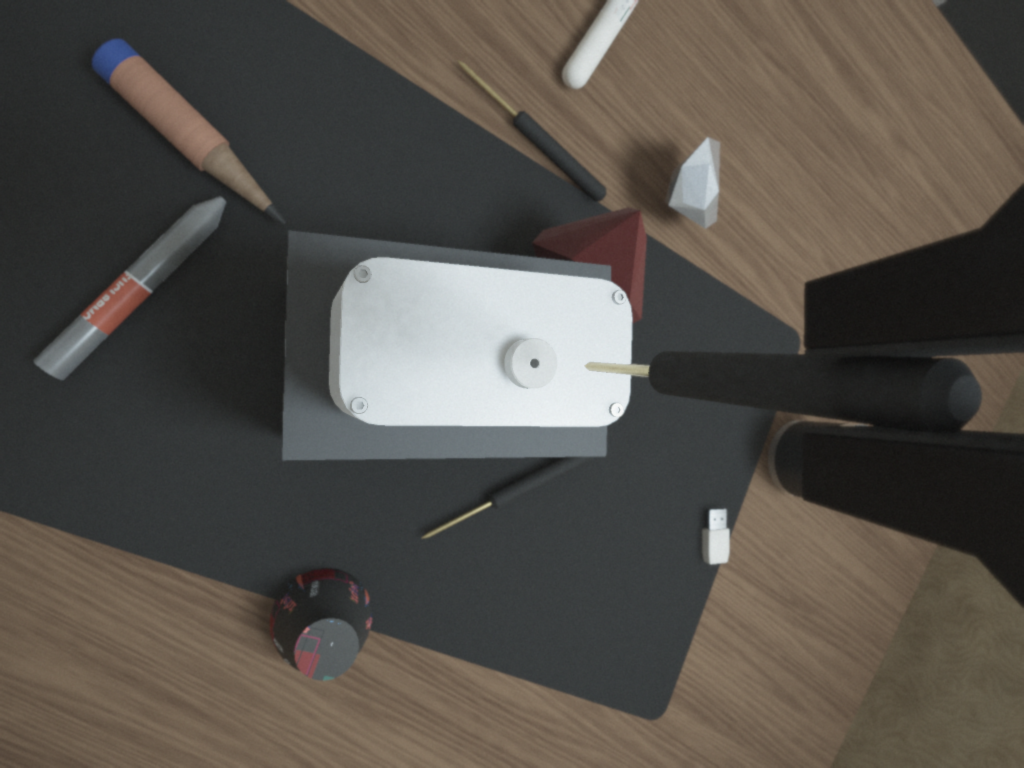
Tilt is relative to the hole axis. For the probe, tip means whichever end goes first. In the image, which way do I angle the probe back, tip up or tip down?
Tip down
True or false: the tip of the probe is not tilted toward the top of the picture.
False
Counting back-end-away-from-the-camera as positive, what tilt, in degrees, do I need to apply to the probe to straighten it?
3 degrees
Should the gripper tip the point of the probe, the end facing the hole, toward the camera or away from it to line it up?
Toward the camera
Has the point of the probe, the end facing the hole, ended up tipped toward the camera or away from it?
Away from it
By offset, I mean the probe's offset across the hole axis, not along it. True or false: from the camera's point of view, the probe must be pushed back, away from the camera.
False
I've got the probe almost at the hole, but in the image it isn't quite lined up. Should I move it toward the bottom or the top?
top
